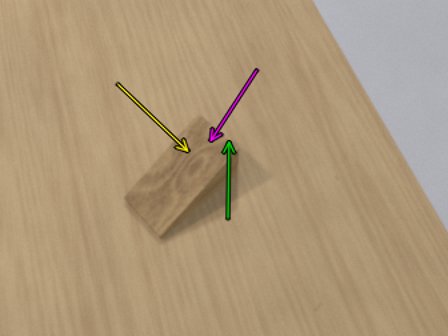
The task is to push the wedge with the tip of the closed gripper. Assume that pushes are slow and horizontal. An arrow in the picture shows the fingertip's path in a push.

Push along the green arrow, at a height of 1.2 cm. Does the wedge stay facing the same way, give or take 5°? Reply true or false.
false
